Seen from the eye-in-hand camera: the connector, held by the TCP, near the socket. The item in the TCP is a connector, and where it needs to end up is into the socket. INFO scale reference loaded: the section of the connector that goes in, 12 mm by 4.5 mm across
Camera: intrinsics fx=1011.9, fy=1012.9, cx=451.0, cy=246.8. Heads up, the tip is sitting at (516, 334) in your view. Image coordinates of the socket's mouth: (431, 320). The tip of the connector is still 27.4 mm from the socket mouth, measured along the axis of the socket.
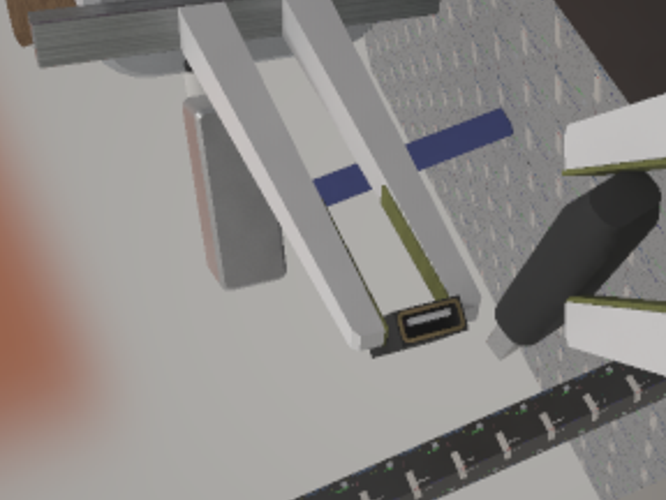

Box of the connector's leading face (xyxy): [484, 308, 548, 361]
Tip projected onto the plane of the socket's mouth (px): (464, 350)
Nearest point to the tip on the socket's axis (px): (479, 300)

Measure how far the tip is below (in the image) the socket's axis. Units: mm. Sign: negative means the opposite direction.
8.1

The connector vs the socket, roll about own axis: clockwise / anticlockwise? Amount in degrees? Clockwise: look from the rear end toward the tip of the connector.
Anticlockwise, 17°

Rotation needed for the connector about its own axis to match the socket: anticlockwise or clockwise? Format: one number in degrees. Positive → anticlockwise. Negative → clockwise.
-17

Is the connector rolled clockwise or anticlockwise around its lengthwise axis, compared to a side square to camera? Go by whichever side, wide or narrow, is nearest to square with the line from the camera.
Clockwise

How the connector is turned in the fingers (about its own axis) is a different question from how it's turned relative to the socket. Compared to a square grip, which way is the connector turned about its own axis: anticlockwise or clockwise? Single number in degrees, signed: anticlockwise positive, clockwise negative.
31

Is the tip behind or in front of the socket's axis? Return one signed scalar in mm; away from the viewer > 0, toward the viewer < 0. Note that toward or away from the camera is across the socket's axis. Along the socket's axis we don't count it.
4.6

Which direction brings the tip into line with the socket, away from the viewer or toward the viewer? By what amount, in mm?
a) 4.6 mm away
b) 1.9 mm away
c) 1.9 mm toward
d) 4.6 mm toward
d

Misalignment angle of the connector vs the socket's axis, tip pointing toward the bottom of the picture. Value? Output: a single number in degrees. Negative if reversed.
15

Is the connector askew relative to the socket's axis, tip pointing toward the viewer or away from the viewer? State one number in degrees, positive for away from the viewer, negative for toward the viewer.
1
